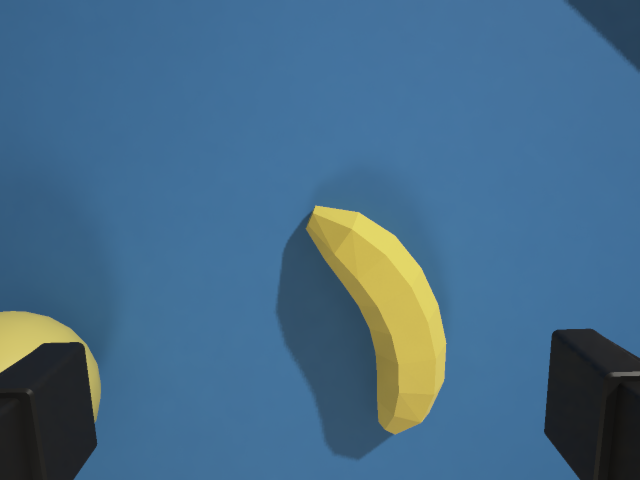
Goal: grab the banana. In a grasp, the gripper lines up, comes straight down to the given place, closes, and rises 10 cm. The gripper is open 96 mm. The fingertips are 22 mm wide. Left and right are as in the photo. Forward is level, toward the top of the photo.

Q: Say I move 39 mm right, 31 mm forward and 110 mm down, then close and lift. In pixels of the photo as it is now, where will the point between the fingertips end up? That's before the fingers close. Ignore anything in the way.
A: [410, 188]

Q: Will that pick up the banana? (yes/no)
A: no
